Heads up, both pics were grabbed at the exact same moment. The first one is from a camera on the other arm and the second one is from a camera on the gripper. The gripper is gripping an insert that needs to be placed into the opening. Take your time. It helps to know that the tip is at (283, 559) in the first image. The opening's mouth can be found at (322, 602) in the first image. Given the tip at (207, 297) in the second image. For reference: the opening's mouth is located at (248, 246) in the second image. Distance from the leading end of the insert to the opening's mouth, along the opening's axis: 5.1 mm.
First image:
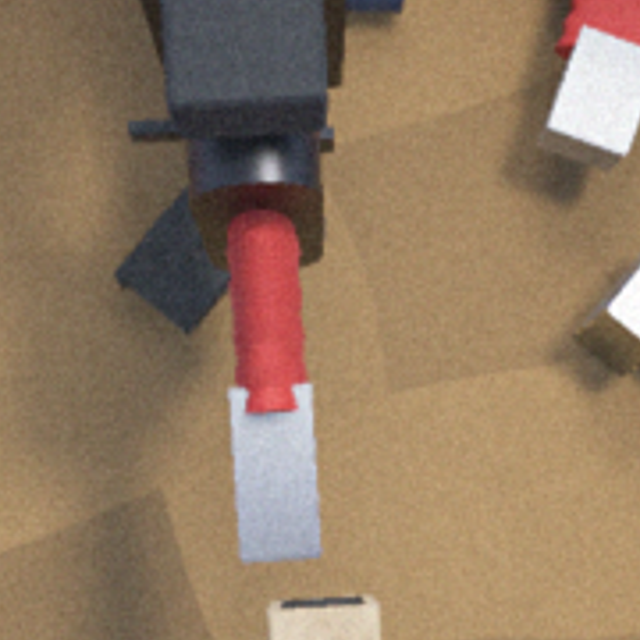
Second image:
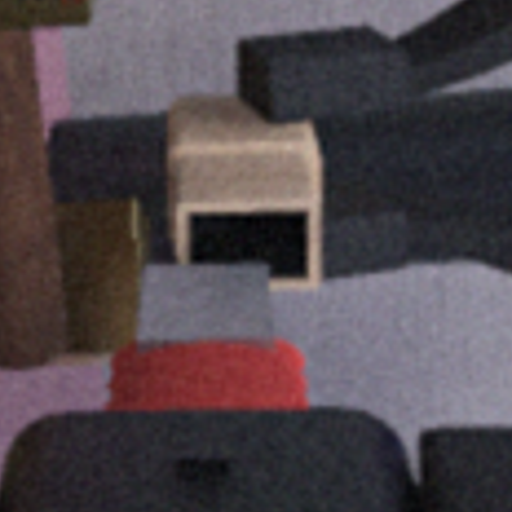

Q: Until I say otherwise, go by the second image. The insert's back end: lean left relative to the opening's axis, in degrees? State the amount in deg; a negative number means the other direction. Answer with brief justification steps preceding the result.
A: Tip at (207, 297)
30 mm back along its center line: (206, 423)
If it were straight, that would be at (210, 421)
The difference has a component of 4.6 px left
At about 9.63 px/mm, that's 4.6 / 9.63 = 0.5 mm
Its back end leans asin(0.5 / 30) = 1° that way, so its tip points right
Answer: 1

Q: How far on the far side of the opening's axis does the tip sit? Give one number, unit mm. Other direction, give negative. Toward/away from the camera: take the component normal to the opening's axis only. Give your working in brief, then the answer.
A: The second image: tip at (207, 297), opening at (248, 246)
The first image: tip at (283, 559), opening at (322, 602)
Let g be the gap along the axis, d the offset away from the second image's camera, and s the offset to the right in the second image
s ≈ -5.6 mm
In the second image it looks 5.8 mm out along the axis: 0.39 g + 0.92 d + 0.04 s = 5.8
In the first image it looks 5.5 mm out along the axis: 1.0 g - 0.07 s = 5.5
Solving: g = 5.1 mm, d = 4.4 mm
Answer: 4.4

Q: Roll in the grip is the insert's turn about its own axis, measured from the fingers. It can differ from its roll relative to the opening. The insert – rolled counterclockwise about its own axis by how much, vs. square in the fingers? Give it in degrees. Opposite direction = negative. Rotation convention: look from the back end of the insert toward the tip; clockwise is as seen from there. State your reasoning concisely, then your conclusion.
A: Across its tip, its midline runs from (149, 298) to (265, 296)
Square in the fingers, that would run from (149, 298) to (265, 296)
So it's rolled about 0°
Answer: 0
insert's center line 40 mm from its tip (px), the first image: (262, 233)
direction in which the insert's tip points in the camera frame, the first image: [0.06, 1.00, -0.01]
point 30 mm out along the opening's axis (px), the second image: (259, 357)
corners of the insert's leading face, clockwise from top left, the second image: (148, 265), (264, 263), (266, 328), (151, 330)
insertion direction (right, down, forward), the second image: [0.02, -0.28, 0.96]
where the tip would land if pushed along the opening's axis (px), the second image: (207, 280)
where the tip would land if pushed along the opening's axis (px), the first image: (285, 601)
